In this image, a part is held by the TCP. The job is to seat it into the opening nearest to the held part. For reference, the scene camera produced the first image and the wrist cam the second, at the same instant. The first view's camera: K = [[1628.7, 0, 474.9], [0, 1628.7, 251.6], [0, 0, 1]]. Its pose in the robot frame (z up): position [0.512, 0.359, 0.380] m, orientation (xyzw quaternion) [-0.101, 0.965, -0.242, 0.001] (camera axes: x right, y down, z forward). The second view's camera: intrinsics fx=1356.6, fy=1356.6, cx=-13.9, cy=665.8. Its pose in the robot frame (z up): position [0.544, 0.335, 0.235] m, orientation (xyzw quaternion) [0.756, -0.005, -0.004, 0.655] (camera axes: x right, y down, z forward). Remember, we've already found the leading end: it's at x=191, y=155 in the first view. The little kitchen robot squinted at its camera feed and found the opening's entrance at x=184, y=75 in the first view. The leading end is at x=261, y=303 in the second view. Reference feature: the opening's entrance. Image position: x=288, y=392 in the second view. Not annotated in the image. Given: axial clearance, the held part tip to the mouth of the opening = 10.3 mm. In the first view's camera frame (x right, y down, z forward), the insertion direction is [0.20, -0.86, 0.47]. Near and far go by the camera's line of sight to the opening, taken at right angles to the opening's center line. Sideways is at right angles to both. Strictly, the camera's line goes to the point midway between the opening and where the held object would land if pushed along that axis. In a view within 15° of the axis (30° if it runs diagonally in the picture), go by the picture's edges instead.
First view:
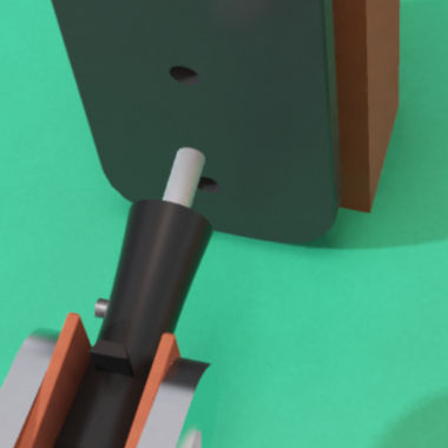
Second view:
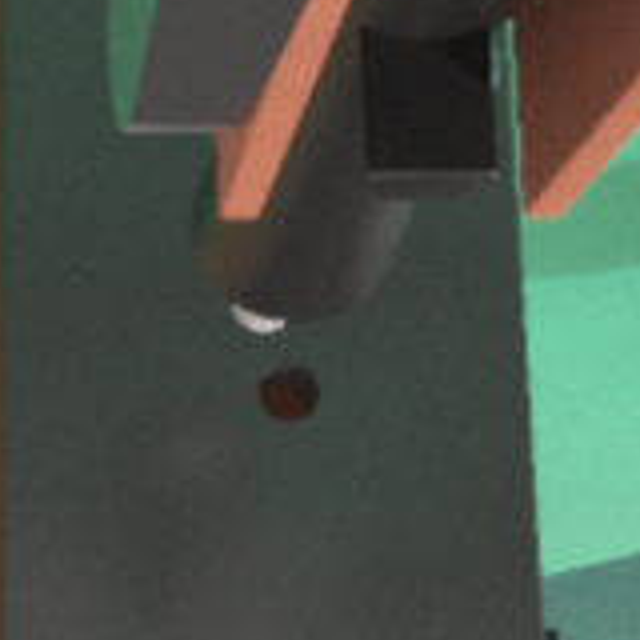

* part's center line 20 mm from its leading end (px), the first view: x=148, y=294
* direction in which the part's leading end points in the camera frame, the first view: [0.18, -0.87, 0.47]
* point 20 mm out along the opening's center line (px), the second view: x=369, y=259
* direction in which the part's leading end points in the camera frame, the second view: [0.03, 0.14, 0.99]
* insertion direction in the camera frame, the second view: [0.01, 0.14, 0.99]
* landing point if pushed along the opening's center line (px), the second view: x=232, y=366
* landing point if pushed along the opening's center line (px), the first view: x=213, y=88

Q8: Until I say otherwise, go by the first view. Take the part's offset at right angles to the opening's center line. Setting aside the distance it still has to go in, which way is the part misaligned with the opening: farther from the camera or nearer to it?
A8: Farther

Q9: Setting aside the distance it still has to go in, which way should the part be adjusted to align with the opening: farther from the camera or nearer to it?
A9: Nearer

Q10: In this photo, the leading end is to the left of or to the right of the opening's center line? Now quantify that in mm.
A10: 4.0 mm right

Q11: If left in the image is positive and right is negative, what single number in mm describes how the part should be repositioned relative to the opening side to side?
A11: +4.0 mm
